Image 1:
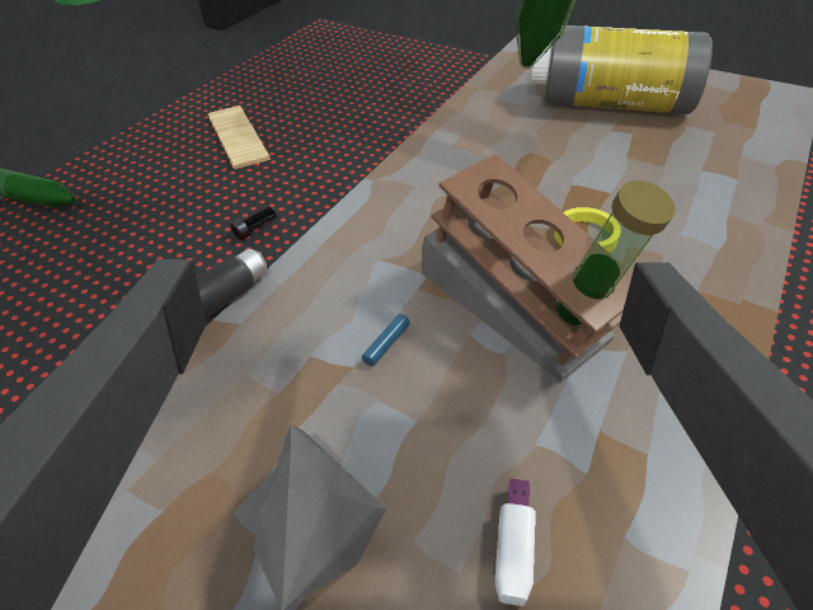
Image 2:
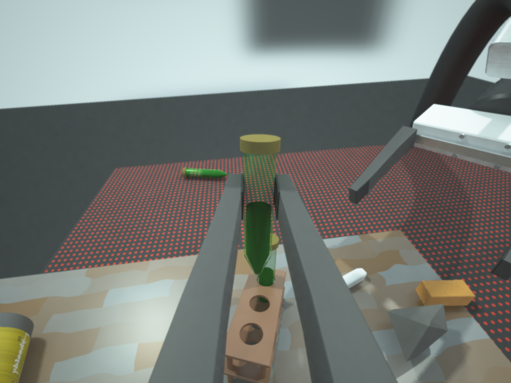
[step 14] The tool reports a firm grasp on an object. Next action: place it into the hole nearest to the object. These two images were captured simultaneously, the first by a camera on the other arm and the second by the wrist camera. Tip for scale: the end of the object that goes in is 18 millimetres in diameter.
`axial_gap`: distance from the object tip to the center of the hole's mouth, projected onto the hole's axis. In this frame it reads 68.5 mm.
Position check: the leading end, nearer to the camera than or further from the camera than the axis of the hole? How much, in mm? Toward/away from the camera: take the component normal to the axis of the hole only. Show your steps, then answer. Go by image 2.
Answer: Image 2: leading end at [257, 273], hole at [251, 333]
Image 1: leading end at [525, 65], hole at [497, 193]
Let g be the gap along the axis, d the offset away from image 2's camera, and s the offset to the right in image 2
s ≈ 3.6 mm
In image 2 it looks 35.6 mm out along the axis: 0.59 g + 0.81 d - 0.01 s = 35.6
In image 1 it looks 48.8 mm out along the axis: 0.73 g - 0.22 d - 0.65 s = 48.8
Solving: g = 68.3 mm, d = -5.8 mm
So: Nearer, 5.8 mm
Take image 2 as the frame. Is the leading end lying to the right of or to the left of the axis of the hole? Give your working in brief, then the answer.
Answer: Leading end at [257, 273], hole at [251, 333]
Gap along the axis ≈ 68.5 mm
Pushed straight in, it lands at [255, 340]
Its miss has a component of 4.4 px to the right
Scale that way ≈ 1.24 px/mm
Offset = 4.4 / 1.24 = 3.5 mm
So: Right
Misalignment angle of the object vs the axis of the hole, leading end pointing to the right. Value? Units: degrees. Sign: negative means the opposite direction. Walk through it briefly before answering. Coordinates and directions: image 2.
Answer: Leading end at [257, 273]
50 mm back along its center line: [258, 208]
If it were straight, that would be at [258, 208]
The difference has a component of 0.0 px to the right
At about 1.66 px/mm, that's 0.0 / 1.66 = 0.0 mm
Its back end leans asin(0.0 / 50) = 0° that way
So: 0
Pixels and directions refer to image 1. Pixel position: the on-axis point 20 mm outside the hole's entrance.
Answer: [508, 162]
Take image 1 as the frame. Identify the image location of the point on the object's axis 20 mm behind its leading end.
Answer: [542, 16]
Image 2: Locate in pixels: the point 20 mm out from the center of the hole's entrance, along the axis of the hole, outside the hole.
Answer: [251, 316]
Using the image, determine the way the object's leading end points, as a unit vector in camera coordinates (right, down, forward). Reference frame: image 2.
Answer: [-0.01, 0.92, 0.40]
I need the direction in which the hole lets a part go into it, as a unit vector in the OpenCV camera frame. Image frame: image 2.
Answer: [-0.01, 0.92, 0.40]
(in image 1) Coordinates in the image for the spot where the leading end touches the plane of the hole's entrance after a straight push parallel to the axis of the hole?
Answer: [483, 191]
